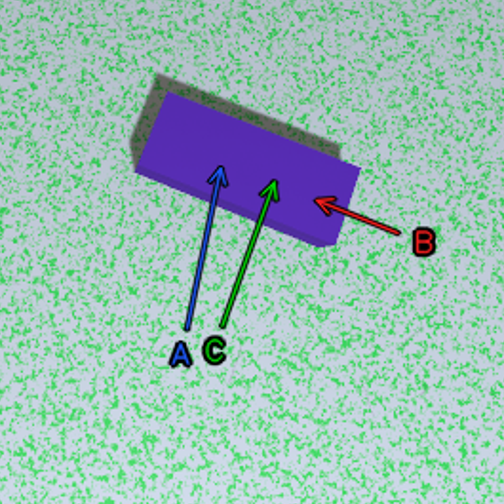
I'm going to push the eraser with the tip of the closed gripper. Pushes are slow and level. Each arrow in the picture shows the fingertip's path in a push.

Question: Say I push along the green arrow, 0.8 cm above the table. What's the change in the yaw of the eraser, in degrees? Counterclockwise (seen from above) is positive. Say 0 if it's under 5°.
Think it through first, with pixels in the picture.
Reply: The push goes from [222, 326] to [274, 182].
In the picture, it goes mostly up.
The center of mass is at [243, 170].
The push's line passes right of the center of mass.
Pushing up, right of the center of mass, turns it counterclockwise.
Answer: 30
